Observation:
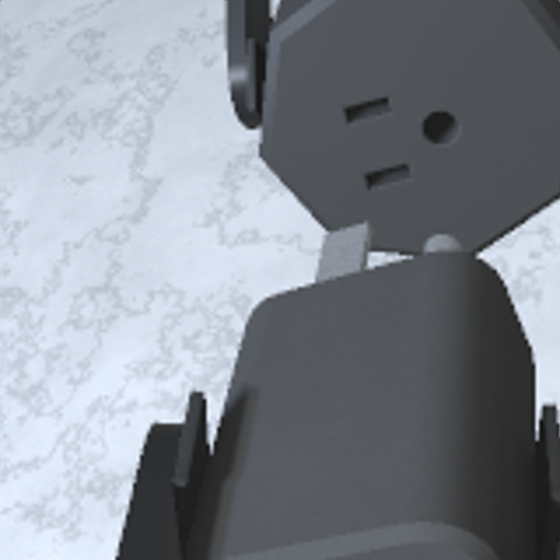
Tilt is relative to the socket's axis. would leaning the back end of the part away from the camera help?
no
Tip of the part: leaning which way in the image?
Right
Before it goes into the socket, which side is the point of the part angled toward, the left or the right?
It's angled toward the right.
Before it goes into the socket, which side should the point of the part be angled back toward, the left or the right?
It should be angled back toward the left.
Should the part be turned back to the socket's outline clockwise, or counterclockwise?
clockwise
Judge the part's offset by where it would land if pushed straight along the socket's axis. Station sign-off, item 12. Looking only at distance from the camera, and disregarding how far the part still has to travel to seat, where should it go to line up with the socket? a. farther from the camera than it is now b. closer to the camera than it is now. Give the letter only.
a
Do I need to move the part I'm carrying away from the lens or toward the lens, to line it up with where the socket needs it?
I need to move it away from the lens.
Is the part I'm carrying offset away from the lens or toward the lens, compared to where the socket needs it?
It's offset toward the lens.
